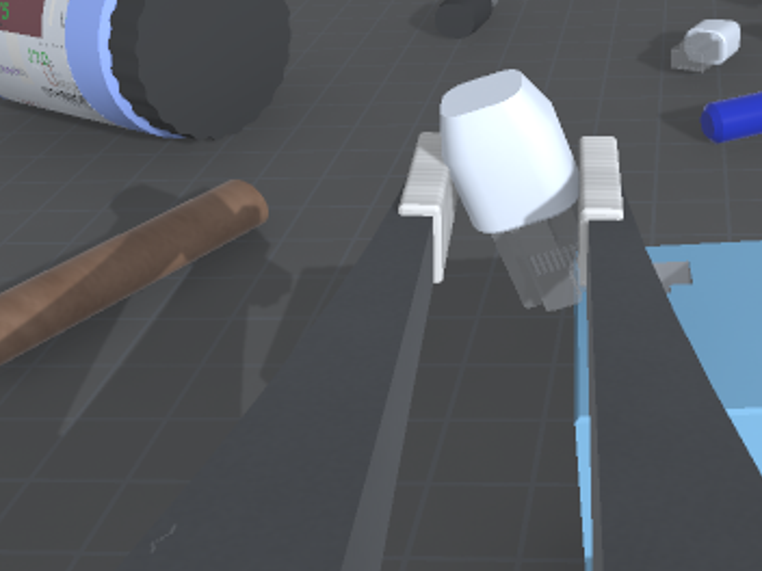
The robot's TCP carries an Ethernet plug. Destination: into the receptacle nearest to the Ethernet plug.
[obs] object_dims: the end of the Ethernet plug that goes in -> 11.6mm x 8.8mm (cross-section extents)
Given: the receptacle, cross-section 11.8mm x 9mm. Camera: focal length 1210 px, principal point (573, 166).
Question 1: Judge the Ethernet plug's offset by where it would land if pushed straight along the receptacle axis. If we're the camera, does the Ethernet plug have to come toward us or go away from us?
away from us
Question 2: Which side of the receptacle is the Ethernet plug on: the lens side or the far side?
the lens side
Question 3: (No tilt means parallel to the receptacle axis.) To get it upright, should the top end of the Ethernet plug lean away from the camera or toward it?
away
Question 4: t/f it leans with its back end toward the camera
true
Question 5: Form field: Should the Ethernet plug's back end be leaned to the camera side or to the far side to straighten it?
The back end should be leaned 7° to the far side.
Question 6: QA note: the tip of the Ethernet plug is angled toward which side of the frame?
Right
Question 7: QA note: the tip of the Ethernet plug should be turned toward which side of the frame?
Left
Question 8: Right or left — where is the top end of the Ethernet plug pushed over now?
It is pushed over to the left.
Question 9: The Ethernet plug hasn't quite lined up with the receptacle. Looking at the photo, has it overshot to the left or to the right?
It has overshot to the left.
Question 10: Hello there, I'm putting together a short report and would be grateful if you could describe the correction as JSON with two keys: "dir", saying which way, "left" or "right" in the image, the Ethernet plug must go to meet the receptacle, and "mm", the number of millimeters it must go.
{"dir": "right", "mm": 12.6}
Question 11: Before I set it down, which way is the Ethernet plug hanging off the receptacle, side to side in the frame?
Left
